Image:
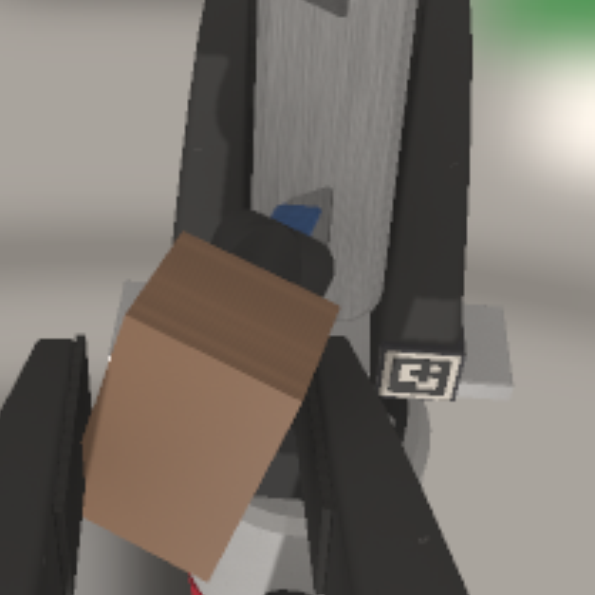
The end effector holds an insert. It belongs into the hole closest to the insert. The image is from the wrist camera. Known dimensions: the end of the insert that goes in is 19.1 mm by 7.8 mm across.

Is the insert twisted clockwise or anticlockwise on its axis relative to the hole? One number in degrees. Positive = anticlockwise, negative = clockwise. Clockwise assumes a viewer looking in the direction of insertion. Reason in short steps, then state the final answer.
Across its leading end, its midline runs from (267, 229) to (304, 246)
Matched to the hole, that would run from (266, 234) to (305, 242)
So it's rolled about 17° clockwise
Answer: -17

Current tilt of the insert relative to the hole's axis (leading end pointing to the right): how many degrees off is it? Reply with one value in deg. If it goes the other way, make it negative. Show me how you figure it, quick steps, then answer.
Leading end at (286, 238)
50 mm back along its center line: (189, 420)
If it were straight, that would be at (271, 441)
The difference has a component of 83.0 px to the left
At about 7.1 px/mm, that's 83.0 / 7.1 = 11.7 mm
Its rear end leans asin(11.7 / 50) = 14° that way, so its leading end points to the right
Answer: 14
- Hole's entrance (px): (307, 231)
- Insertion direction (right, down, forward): [0.11, -0.54, 0.84]
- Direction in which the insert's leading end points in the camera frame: [0.34, -0.49, 0.80]
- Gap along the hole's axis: 1.2 mm
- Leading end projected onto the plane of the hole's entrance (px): (286, 234)
